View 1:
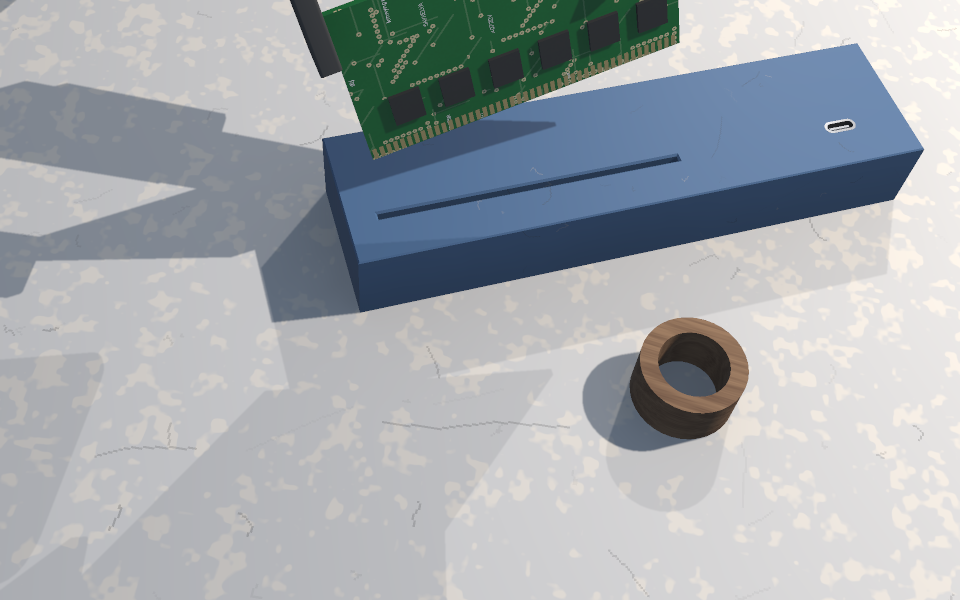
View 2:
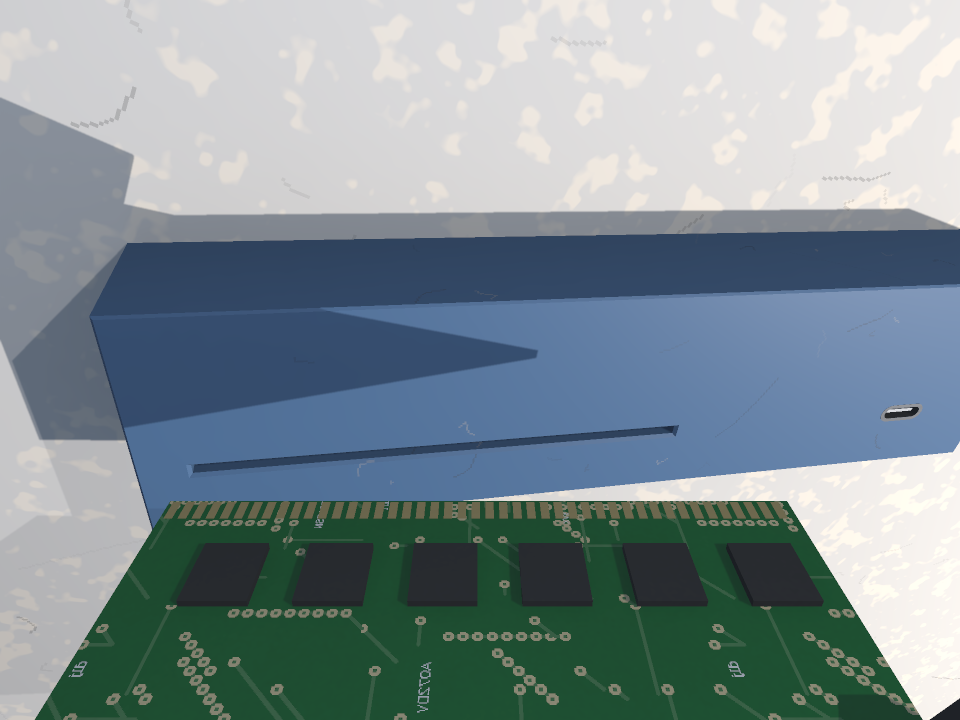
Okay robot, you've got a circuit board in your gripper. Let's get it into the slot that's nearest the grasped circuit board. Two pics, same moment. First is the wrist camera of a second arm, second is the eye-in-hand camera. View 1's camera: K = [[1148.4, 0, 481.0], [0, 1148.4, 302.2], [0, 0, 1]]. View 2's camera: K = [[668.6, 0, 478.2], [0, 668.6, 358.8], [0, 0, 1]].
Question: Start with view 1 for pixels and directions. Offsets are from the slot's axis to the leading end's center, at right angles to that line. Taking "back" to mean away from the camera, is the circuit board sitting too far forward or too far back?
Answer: too far back

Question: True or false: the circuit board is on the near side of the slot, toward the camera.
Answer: False

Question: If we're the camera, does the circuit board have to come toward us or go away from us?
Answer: toward us

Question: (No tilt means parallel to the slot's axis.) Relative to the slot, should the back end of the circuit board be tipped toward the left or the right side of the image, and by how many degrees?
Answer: Toward the right side, 14 degrees

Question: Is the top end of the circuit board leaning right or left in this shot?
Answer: Left.

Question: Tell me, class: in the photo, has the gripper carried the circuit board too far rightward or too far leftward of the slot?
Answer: It has carried it too far leftward.

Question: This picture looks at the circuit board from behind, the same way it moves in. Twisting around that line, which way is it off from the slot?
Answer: Counterclockwise.

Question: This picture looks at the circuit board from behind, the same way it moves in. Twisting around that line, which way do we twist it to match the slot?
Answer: Clockwise.
